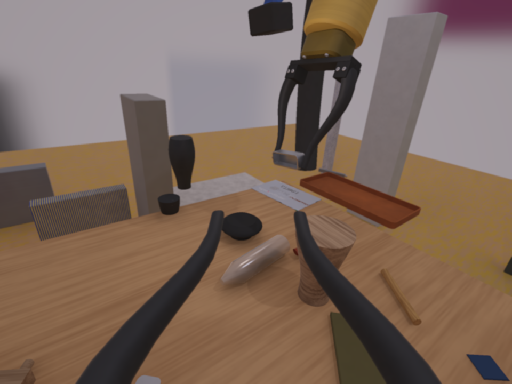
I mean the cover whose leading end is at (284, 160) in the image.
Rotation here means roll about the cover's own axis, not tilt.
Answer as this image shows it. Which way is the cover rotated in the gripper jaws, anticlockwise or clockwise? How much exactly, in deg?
5° anticlockwise
